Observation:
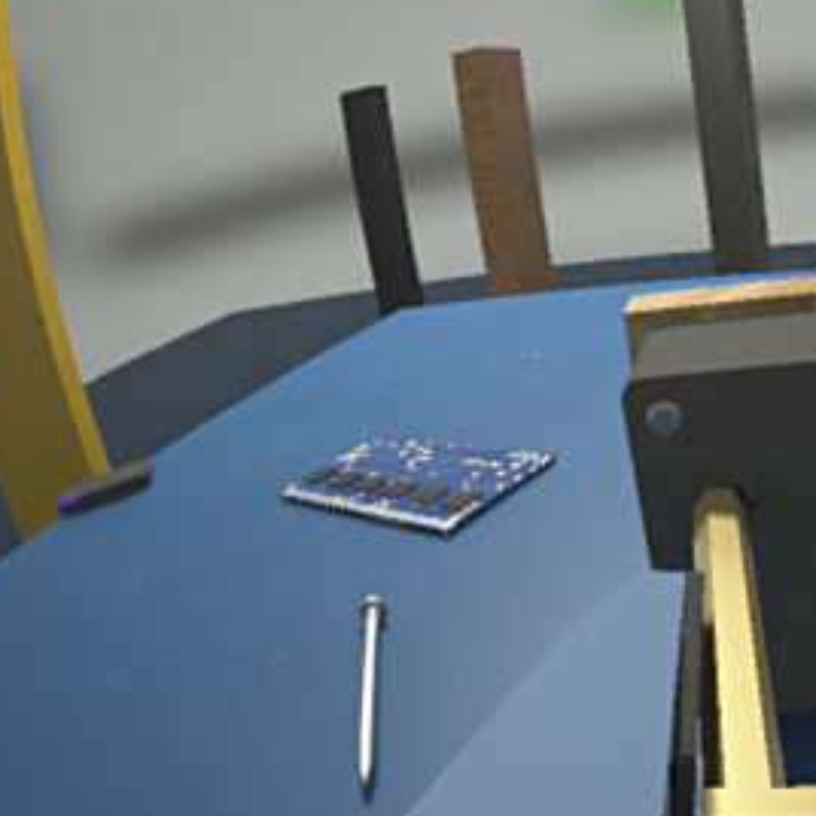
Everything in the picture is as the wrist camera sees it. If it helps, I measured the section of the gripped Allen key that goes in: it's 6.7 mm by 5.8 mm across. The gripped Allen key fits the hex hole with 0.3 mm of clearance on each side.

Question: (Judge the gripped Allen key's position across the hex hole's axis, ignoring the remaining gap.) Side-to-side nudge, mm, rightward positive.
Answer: 1.3 mm

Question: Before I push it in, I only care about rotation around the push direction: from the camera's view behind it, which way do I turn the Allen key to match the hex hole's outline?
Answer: Counterclockwise

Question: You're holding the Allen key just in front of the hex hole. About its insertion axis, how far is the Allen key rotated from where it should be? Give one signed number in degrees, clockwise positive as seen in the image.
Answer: +9°

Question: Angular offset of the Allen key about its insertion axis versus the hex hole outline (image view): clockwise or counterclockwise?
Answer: clockwise

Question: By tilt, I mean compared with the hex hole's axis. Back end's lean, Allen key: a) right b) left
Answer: a

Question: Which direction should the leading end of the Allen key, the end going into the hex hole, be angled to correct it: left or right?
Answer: right

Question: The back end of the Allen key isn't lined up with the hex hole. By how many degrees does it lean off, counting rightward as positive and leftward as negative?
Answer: +4°

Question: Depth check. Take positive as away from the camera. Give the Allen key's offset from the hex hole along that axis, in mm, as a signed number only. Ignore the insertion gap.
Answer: -2.7

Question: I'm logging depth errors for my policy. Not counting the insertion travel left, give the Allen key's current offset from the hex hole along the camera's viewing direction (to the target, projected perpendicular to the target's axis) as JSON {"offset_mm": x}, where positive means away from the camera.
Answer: {"offset_mm": -2.7}

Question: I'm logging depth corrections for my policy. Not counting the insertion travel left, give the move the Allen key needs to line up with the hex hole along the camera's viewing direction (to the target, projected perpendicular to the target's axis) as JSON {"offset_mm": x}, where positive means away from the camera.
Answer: {"offset_mm": 2.7}
